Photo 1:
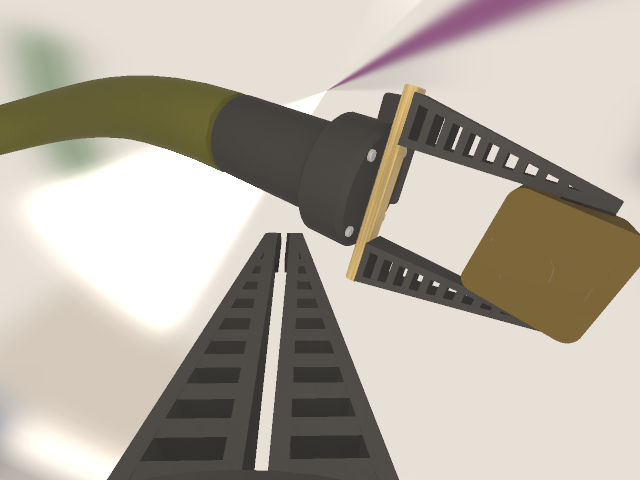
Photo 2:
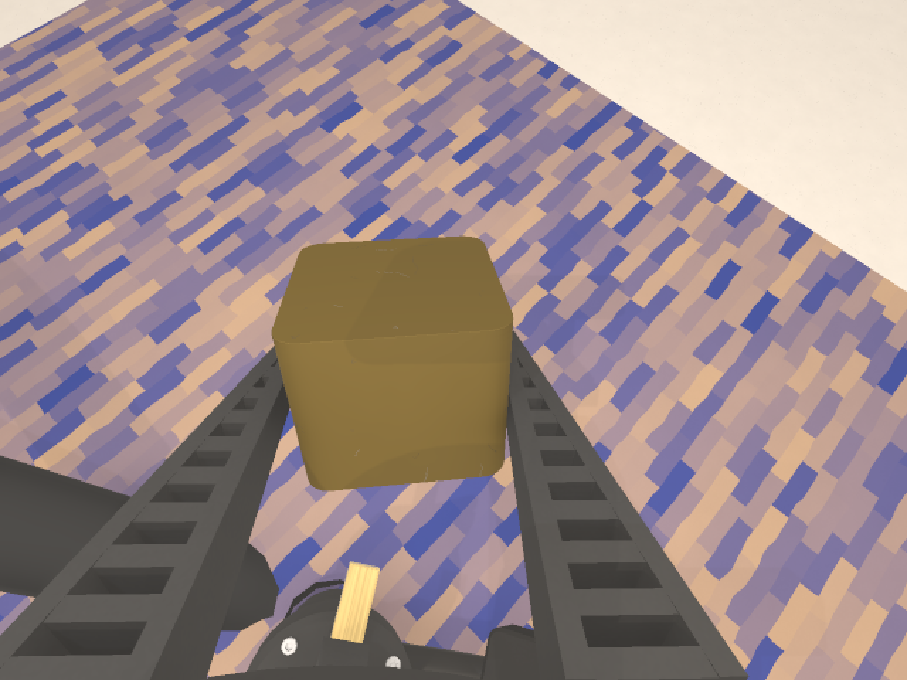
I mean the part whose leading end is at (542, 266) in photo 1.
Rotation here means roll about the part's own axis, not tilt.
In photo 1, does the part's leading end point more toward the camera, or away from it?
Toward

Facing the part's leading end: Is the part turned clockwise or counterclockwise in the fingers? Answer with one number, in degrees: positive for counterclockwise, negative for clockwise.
-5

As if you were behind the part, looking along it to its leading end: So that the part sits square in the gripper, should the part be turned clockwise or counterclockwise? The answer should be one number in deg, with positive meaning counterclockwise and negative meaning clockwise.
-5

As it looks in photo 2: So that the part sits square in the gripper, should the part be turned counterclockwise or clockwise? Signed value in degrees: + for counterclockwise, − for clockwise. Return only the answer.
-5
